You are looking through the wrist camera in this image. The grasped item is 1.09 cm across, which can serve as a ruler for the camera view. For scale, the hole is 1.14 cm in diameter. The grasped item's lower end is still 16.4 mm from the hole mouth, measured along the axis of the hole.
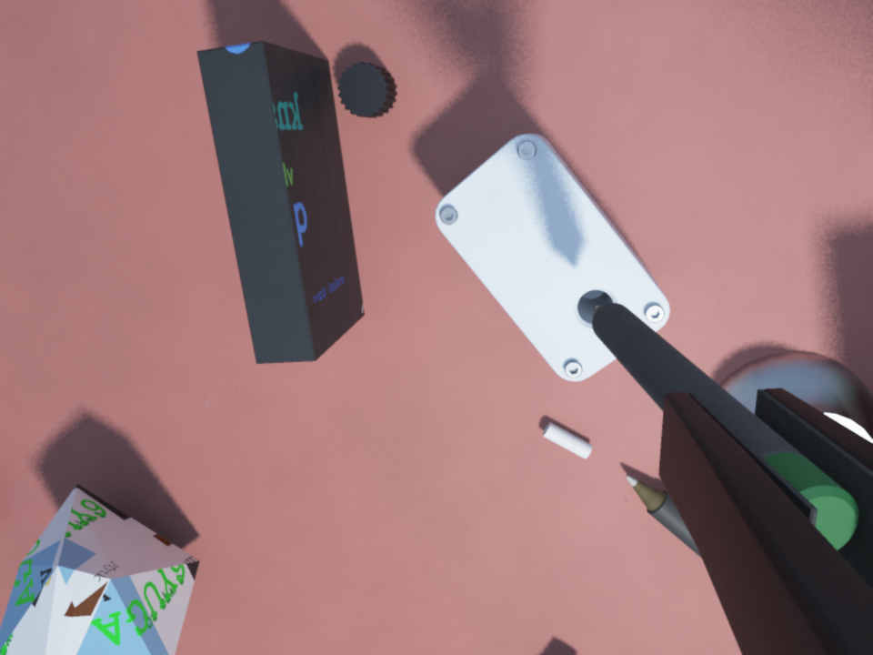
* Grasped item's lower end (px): (597, 307)
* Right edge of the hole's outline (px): (614, 308)
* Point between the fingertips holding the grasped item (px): (720, 433)
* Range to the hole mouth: 21.6 cm
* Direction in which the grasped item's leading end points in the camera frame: [-0.03, -0.29, 0.96]
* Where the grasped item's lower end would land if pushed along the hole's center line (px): (594, 294)
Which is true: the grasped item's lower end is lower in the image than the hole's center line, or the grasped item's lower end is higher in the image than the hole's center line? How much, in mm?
4 mm higher
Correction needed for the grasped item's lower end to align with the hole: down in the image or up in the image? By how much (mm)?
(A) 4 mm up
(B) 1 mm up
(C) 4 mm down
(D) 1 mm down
C
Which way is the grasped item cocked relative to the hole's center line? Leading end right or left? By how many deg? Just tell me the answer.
11.9 degrees left
